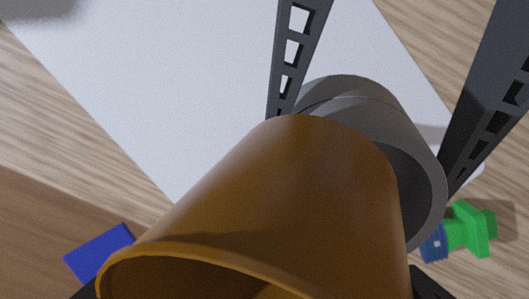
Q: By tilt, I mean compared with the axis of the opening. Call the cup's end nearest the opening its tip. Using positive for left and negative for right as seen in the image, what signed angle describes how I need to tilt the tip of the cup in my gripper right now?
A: 19°
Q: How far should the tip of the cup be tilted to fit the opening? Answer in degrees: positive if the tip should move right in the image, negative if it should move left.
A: -19°
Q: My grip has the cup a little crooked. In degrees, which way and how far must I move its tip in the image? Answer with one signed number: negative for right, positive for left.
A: 19°
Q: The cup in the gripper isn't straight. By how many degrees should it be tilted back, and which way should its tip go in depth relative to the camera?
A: 6°, tip away from the camera
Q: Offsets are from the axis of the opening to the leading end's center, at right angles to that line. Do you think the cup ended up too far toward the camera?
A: Yes
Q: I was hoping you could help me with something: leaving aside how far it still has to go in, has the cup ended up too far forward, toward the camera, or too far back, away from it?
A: forward
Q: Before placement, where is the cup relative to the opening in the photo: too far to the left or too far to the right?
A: It's too far to the left.
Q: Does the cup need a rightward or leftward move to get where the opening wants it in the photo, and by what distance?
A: Rightward, 12.2 mm
